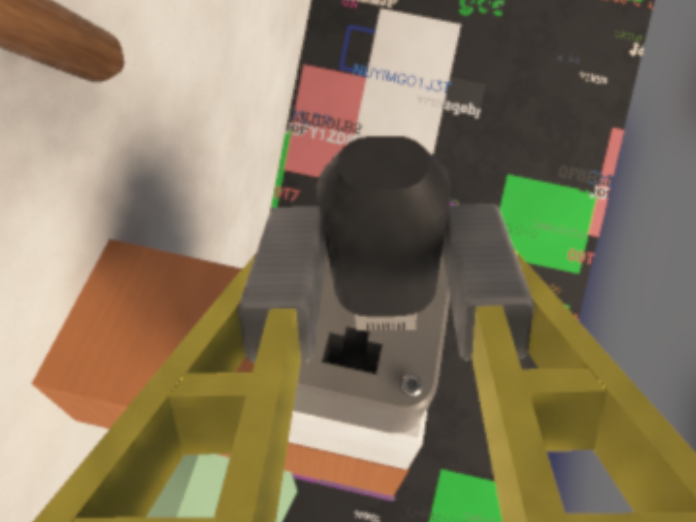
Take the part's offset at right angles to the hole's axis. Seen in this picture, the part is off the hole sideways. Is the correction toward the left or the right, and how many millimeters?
Toward the left, 5 mm
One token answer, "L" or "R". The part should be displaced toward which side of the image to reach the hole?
L
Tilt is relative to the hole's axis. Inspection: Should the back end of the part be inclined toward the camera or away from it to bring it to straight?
The back end should be inclined 3° away from the camera.
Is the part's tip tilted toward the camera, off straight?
No.
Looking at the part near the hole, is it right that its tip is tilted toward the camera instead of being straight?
No
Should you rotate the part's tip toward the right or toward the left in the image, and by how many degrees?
Toward the left, 5°
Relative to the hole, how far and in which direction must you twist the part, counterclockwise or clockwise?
Twist it 12° clockwise.
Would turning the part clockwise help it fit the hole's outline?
Yes.
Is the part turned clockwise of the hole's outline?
No.
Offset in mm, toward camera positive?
-4 mm
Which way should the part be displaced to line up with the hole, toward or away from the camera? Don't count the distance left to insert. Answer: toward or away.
toward
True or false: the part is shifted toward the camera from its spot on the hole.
False
